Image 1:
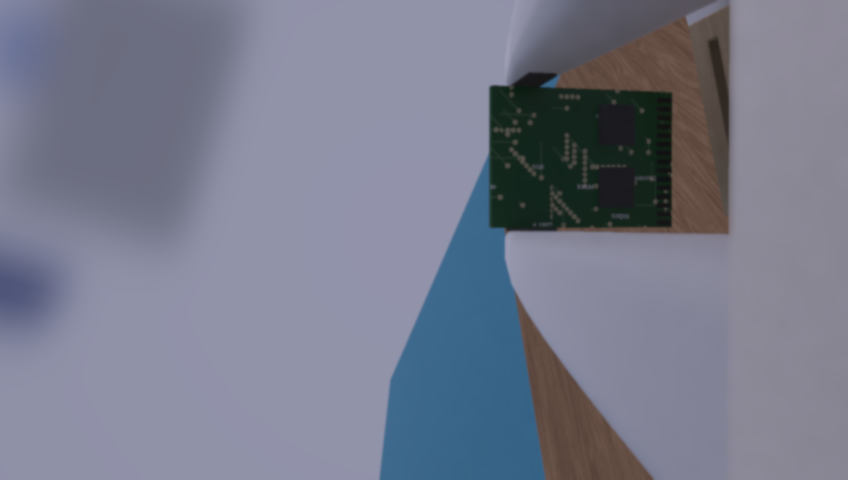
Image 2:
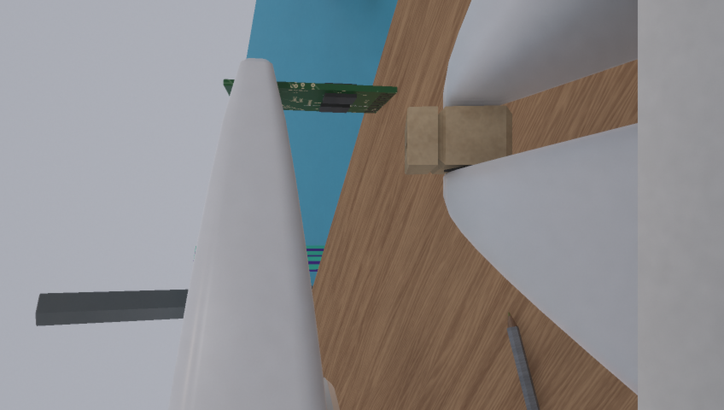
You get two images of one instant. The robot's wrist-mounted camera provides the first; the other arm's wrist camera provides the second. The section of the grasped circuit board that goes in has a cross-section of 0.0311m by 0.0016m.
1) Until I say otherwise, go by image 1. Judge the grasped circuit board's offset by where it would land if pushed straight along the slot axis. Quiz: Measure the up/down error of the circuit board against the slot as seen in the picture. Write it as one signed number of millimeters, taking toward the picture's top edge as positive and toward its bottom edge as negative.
-6.7 mm
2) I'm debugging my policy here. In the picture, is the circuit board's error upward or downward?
Downward
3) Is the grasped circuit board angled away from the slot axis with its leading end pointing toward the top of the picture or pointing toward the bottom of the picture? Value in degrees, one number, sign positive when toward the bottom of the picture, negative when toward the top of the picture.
12
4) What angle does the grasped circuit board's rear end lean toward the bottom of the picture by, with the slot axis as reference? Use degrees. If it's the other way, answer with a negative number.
-12
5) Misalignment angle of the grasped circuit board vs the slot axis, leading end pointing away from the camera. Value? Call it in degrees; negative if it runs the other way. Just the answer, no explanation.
-1
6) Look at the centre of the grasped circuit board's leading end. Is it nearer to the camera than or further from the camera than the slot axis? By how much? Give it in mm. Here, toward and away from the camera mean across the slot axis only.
Further, 13.4 mm
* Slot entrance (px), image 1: [726, 116]
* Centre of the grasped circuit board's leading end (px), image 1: [670, 160]
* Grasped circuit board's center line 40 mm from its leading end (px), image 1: [504, 157]
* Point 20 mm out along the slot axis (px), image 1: [641, 135]
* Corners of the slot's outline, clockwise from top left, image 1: [706, 42], [716, 37], [746, 192], [735, 193]
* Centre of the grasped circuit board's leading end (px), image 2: [385, 101]
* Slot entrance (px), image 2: [405, 145]
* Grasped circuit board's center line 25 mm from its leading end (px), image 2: [297, 97]
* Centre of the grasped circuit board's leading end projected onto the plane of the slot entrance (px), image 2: [405, 101]
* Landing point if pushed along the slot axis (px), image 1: [691, 155]
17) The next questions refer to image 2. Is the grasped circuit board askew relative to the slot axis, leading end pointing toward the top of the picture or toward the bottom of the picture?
Down
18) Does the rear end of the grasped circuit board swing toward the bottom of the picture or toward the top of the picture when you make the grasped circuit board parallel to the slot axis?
Down
